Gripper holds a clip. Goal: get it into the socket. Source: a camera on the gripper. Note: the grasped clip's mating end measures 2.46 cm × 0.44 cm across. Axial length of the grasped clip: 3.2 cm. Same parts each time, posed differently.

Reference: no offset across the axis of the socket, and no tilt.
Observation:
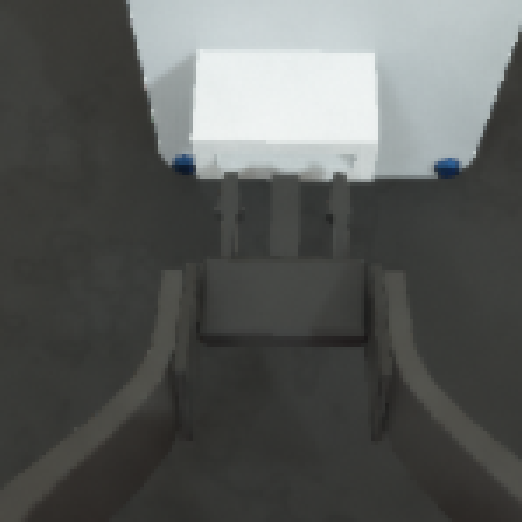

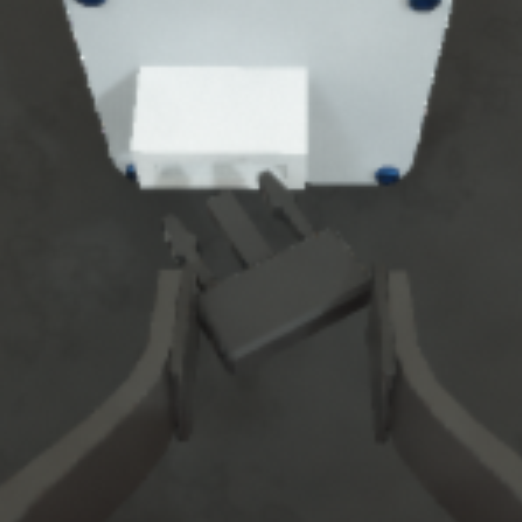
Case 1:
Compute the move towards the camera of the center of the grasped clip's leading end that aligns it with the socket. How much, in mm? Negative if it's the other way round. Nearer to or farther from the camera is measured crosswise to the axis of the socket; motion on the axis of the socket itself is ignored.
-7.3
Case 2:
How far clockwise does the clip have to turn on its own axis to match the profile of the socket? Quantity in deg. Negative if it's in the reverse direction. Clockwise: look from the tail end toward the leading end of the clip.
0
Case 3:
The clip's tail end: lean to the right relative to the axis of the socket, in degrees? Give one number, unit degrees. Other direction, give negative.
30
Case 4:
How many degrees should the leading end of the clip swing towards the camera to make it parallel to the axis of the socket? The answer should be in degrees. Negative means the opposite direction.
11
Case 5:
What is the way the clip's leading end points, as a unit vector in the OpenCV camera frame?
[-0.51, -0.70, 0.50]
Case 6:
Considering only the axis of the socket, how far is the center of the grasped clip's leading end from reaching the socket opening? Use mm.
10.9 mm

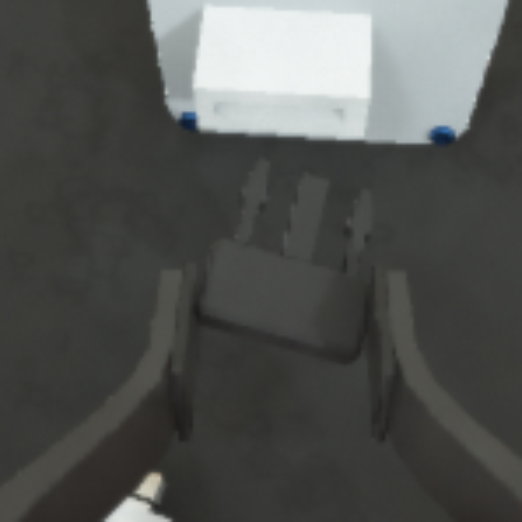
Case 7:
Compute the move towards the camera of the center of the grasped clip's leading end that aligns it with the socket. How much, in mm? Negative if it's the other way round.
-4.0
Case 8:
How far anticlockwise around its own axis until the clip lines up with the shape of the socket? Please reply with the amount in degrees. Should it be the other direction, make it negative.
10
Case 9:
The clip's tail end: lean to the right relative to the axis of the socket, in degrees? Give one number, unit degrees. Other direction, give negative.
-9
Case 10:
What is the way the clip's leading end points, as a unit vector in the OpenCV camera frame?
[0.21, -0.86, 0.46]
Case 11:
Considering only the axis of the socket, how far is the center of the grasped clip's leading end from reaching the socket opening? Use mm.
17.3 mm

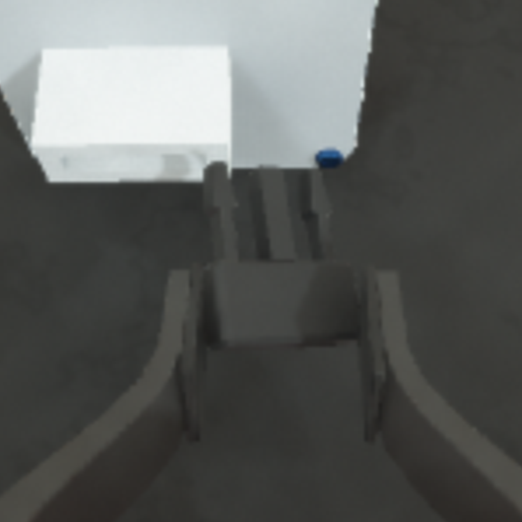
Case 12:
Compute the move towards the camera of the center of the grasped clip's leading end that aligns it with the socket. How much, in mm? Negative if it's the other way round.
-3.4
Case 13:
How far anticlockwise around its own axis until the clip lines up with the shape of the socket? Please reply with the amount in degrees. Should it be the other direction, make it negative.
31
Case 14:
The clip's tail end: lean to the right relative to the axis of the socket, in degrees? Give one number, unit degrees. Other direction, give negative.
8
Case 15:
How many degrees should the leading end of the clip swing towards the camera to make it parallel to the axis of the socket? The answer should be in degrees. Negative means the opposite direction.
-9
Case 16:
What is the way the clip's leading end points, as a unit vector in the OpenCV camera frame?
[-0.15, -0.95, 0.27]
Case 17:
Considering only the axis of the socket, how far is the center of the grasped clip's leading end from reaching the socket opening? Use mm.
2.4 mm

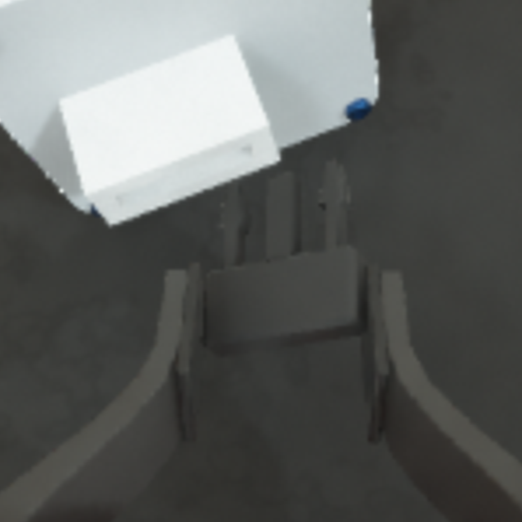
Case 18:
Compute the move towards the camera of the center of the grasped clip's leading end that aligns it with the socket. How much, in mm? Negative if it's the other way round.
6.0
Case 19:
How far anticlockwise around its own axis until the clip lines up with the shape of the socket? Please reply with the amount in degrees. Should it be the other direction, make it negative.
-15
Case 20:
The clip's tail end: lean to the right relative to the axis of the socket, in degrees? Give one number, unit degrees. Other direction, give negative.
-19
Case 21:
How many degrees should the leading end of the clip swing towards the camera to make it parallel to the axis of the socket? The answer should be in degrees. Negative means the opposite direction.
4
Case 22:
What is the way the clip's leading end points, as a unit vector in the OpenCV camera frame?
[0.00, -0.88, 0.47]
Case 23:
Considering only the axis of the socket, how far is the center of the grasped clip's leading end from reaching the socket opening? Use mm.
3.7 mm

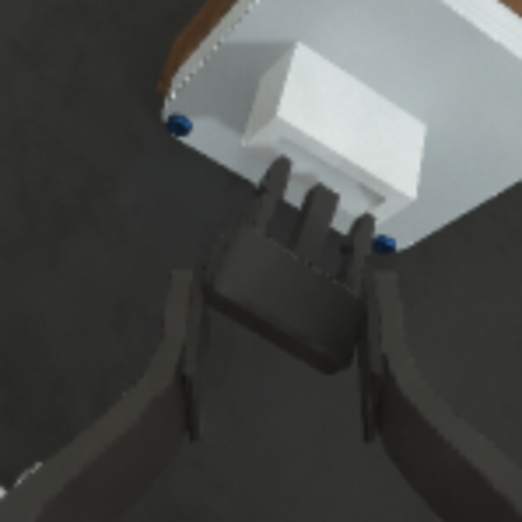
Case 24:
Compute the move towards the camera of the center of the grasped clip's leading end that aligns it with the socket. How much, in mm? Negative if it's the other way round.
-5.3
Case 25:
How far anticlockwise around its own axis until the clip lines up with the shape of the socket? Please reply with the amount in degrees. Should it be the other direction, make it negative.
-1
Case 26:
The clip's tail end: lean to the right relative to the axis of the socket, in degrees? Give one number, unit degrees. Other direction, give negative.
-6
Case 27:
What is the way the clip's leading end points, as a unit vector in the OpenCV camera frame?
[0.28, -0.77, 0.57]
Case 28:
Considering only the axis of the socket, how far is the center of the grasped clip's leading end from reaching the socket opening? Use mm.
8.5 mm

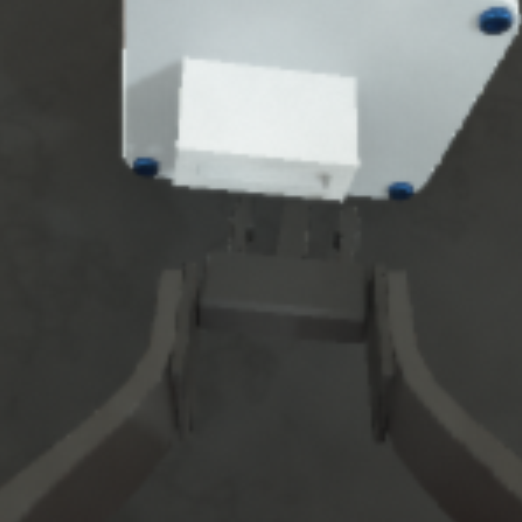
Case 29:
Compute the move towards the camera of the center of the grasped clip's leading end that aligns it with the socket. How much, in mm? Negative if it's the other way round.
5.0
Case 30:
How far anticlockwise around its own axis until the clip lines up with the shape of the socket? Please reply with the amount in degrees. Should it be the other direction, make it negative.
-9
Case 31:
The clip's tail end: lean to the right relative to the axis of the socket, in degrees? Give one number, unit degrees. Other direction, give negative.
-6
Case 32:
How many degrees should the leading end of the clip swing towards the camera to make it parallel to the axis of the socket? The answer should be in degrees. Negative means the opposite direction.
24
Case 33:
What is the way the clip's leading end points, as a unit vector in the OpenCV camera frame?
[0.09, -0.61, 0.79]
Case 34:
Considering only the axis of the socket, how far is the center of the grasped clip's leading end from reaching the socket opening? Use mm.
4.7 mm

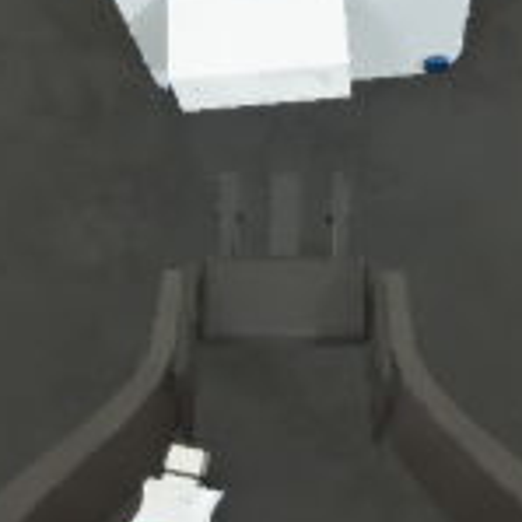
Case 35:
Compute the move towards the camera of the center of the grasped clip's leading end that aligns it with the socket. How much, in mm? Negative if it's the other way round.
-1.7
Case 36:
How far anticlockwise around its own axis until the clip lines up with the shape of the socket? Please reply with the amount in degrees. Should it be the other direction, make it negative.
6
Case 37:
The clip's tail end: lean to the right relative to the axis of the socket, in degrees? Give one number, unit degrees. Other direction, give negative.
-3
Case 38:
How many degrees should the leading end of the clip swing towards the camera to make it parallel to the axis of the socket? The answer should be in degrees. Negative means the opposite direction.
9
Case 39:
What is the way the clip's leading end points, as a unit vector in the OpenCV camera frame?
[0.00, -0.88, 0.47]
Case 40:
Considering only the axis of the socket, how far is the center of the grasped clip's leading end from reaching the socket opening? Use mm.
19.6 mm
